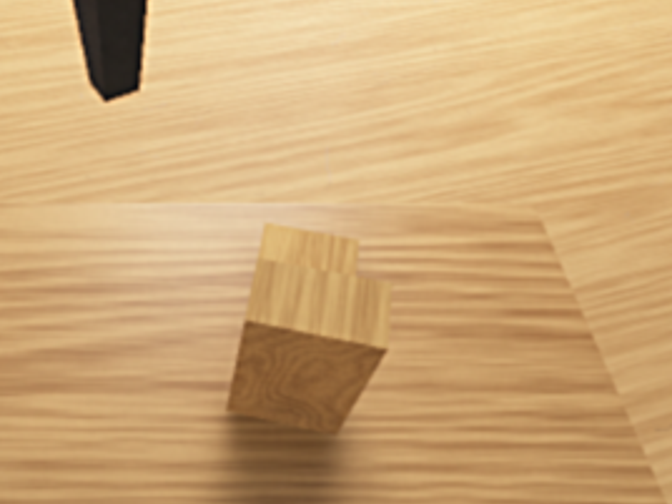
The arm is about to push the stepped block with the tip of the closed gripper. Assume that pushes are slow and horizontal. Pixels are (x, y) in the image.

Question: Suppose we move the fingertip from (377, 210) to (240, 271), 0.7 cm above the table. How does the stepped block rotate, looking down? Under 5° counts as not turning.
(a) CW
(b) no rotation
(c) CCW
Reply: c
